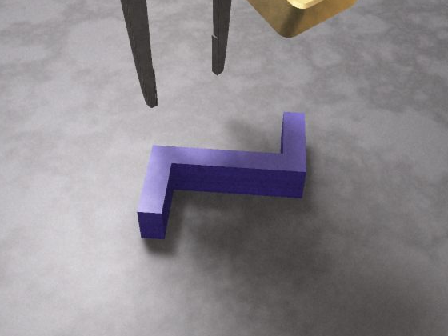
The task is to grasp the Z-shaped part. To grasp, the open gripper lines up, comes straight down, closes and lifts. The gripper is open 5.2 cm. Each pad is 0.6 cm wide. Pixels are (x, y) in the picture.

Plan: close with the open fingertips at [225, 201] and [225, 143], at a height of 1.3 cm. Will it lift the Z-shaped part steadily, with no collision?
Yes
